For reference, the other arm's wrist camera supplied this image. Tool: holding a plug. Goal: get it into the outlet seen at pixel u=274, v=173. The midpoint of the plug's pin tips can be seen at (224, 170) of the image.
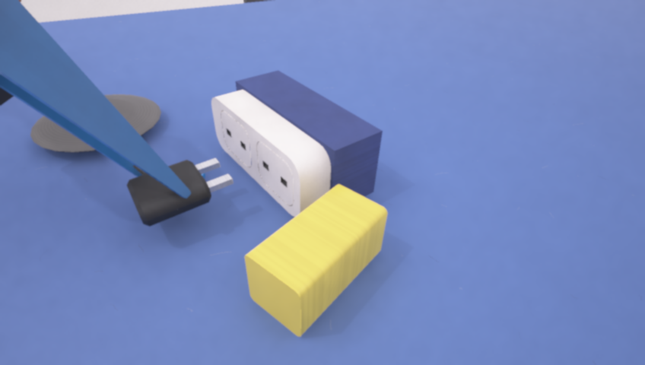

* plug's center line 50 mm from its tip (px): (145, 200)
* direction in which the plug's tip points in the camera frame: [0.83, -0.37, 0.42]
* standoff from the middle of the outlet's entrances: 25.6 mm
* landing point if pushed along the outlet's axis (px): (258, 157)
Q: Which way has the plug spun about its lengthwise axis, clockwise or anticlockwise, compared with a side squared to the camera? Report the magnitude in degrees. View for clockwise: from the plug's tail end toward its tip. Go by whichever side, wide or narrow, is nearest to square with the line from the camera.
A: clockwise, 35°
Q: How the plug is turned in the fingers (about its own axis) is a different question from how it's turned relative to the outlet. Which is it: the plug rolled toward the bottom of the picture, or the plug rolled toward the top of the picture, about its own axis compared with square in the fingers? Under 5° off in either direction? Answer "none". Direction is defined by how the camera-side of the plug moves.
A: down
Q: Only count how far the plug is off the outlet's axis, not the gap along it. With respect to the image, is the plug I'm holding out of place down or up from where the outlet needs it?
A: up
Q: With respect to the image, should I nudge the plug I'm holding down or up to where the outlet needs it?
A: down
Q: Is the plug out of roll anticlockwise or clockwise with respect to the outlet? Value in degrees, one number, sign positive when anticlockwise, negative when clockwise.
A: 2
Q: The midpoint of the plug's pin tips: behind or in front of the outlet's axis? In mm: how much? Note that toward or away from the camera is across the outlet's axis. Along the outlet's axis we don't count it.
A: behind, 13.8 mm
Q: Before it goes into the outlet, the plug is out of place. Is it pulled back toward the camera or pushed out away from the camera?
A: Pushed out
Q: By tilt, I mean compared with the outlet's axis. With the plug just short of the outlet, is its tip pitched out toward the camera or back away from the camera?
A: Out toward the camera
